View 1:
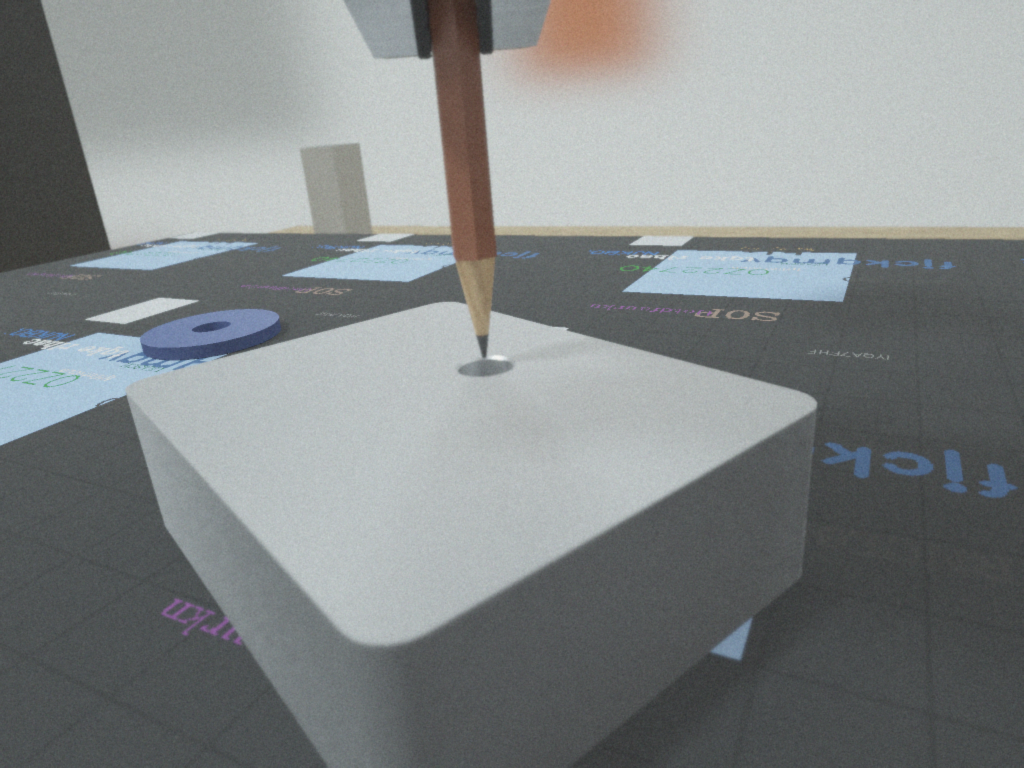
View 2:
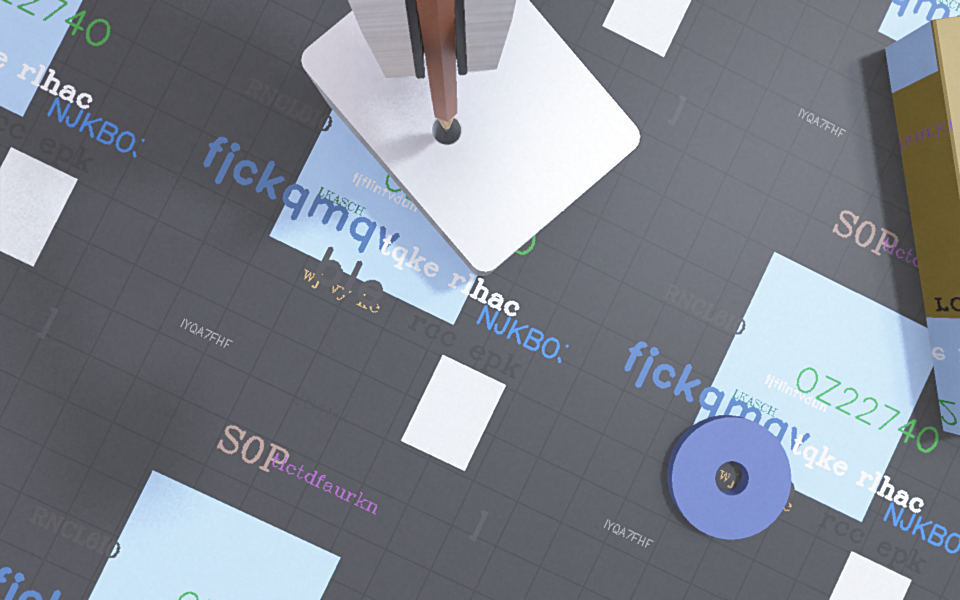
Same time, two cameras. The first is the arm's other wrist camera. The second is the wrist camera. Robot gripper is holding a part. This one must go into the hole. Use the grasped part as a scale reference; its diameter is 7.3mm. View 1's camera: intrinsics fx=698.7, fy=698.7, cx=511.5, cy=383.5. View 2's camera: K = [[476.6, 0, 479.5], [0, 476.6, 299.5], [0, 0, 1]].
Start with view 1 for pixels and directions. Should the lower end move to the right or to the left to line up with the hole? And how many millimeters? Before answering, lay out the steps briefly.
Lower end at (484, 357), hole at (485, 366)
Gap along the axis ≈ 1.2 mm
Pushed straight in, it lands at (485, 364)
Its miss has a component of 0.5 px to the left
Scale that way ≈ 6.25 px/mm
Offset = 0.5 / 6.25 = 0.1 mm
Final answer: right, 0.1 mm
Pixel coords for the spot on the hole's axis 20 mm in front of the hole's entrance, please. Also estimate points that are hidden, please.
(473, 240)
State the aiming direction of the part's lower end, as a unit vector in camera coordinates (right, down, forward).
[0.07, 0.93, 0.36]
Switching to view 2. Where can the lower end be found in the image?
(447, 130)
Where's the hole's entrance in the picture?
(446, 129)
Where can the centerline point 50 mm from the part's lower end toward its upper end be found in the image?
(438, 39)
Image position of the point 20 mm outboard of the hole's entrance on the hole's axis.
(443, 101)
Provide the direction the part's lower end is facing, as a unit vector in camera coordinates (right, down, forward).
[-0.03, 0.01, 1.00]
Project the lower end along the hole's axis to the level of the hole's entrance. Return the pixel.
(447, 132)
